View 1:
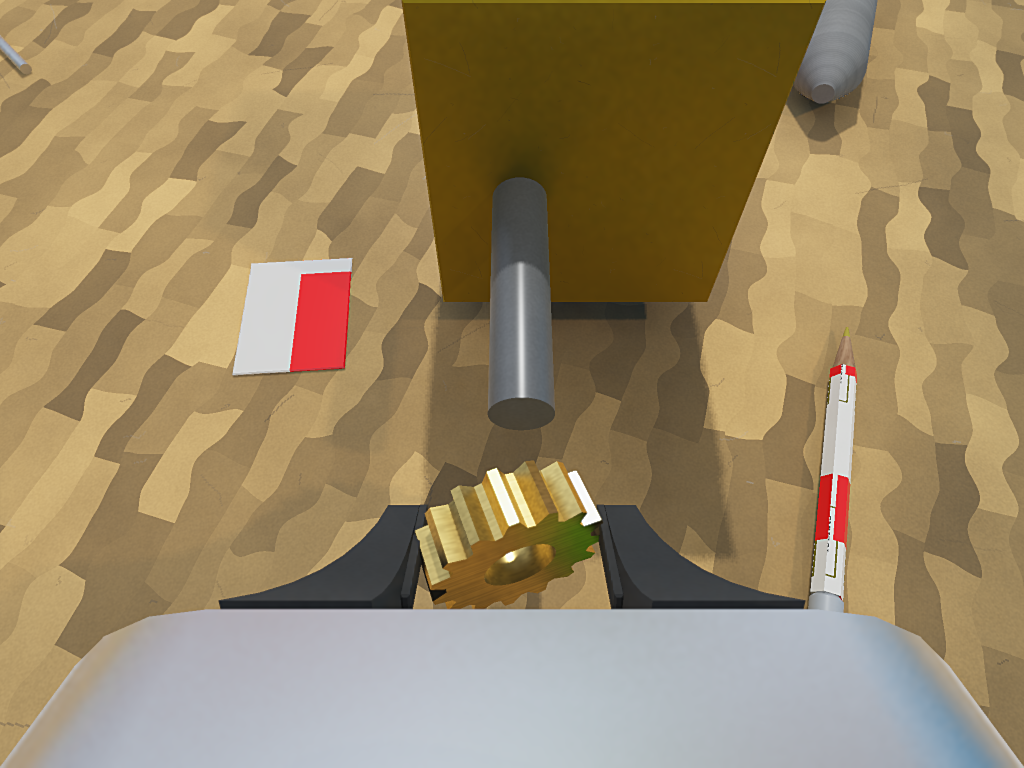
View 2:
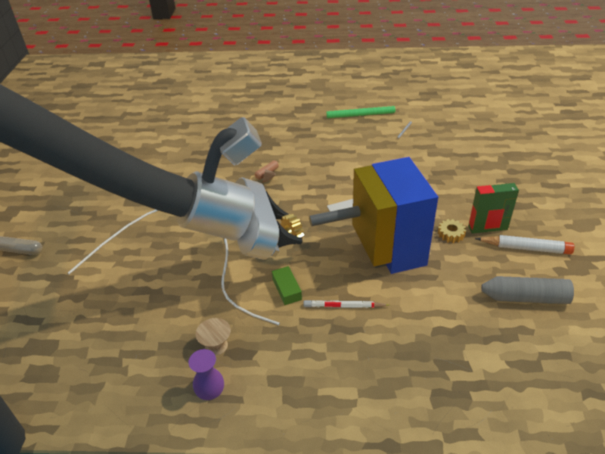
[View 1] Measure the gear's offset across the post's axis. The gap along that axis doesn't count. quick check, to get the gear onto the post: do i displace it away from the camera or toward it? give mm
toward the camera, 8.8 mm

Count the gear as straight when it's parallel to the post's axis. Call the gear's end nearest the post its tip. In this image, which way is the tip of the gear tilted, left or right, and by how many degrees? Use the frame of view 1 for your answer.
Left, 20.6 degrees

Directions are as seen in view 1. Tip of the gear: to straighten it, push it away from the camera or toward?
Toward

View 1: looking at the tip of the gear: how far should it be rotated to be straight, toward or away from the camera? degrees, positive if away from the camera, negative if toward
-7.5°

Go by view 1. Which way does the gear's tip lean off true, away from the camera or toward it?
Away

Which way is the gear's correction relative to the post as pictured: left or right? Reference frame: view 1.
Right
